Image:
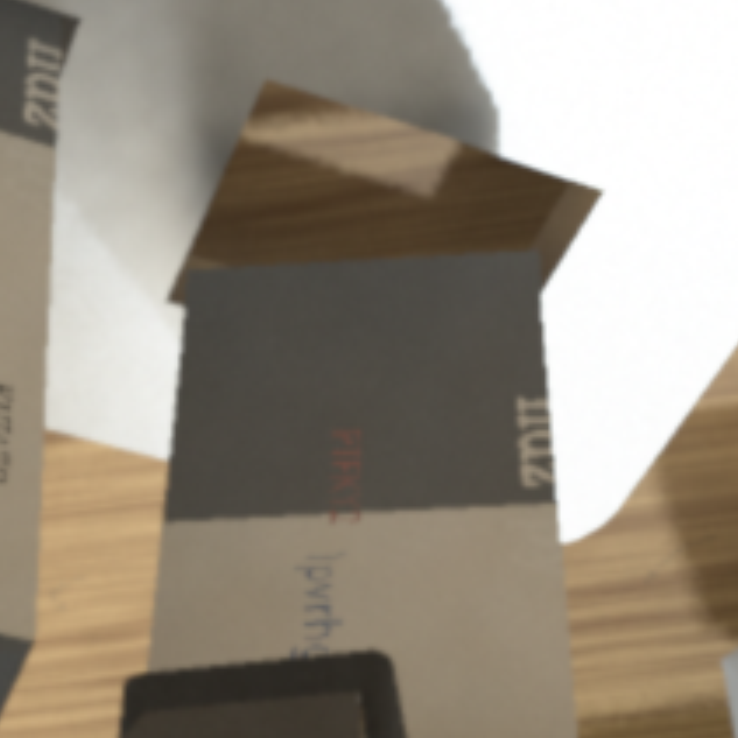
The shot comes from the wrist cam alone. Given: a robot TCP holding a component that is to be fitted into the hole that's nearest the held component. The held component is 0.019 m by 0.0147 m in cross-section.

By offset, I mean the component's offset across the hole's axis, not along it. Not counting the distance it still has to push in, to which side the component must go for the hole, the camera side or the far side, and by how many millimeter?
To the camera side, 2.7 mm.
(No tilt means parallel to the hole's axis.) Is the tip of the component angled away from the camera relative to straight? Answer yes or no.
yes
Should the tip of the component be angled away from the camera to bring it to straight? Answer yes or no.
no
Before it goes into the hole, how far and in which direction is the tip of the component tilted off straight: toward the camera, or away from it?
6° away from the camera
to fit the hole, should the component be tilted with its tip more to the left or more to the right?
left
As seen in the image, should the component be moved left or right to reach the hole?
Right
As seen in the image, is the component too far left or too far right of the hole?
Too far left
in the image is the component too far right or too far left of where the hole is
too far left
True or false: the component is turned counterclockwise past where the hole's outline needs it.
True
